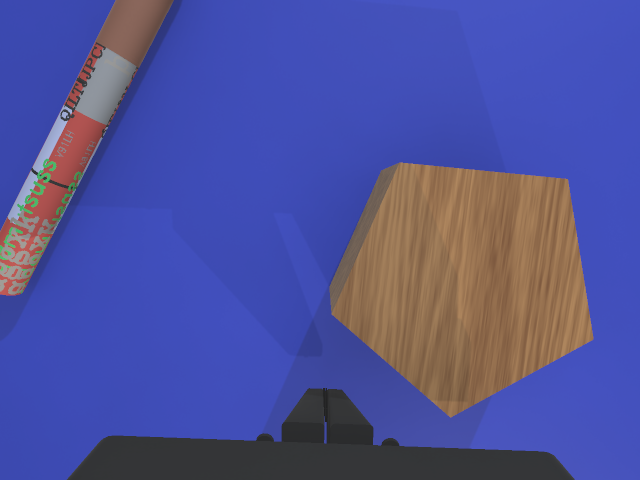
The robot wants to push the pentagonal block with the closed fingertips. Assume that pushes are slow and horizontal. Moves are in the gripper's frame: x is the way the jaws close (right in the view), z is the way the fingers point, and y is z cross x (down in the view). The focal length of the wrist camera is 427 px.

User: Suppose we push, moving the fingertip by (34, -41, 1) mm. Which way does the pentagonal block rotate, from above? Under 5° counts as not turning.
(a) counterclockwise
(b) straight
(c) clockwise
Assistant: b
